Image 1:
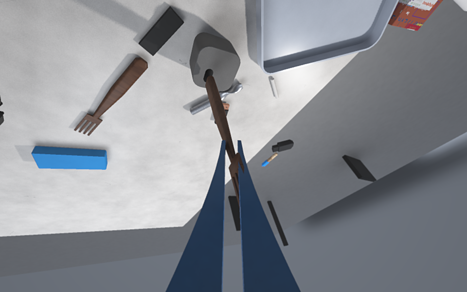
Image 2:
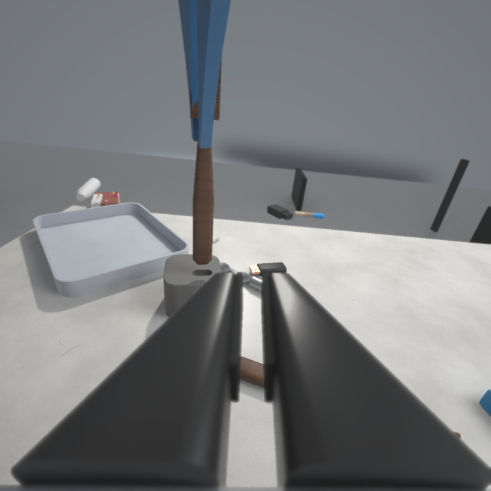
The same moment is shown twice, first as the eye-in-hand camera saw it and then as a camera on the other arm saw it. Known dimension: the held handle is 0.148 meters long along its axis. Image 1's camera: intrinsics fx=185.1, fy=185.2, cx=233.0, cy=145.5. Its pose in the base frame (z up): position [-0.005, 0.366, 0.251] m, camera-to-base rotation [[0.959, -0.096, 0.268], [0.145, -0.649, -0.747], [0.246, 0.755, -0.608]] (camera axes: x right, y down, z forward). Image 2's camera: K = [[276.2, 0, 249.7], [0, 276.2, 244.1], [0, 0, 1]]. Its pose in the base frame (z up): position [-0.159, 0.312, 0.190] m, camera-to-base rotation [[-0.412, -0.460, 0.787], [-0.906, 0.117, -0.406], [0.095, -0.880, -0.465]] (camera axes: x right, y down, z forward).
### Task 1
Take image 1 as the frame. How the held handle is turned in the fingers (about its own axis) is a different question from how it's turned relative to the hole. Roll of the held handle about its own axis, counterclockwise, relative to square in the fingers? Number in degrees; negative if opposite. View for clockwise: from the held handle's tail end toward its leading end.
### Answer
-20
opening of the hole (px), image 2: (202, 272)
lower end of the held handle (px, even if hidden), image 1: (209, 80)
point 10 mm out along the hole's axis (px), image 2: (202, 262)
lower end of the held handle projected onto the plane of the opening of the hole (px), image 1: (207, 75)
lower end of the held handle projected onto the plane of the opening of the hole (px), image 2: (202, 273)

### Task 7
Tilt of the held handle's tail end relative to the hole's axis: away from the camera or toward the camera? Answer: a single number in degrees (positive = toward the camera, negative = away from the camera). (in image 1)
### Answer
0
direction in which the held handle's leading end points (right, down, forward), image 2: [-0.09, 0.88, 0.46]
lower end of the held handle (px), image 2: (202, 263)

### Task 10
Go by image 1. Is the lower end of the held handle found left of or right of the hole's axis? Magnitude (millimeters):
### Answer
left, 0.7 mm
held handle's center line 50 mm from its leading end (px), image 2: (203, 206)
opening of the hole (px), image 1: (208, 75)
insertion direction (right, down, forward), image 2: [-0.09, 0.88, 0.46]

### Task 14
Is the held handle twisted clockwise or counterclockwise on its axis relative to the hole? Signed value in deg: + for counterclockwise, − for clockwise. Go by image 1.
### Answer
2

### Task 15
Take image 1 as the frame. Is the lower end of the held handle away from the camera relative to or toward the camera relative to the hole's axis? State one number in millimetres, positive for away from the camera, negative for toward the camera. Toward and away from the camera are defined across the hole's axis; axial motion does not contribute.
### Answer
-0.7

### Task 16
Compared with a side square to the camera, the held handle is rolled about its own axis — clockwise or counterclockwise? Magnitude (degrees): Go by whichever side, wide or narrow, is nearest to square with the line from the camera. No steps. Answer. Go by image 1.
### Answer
clockwise, 30°
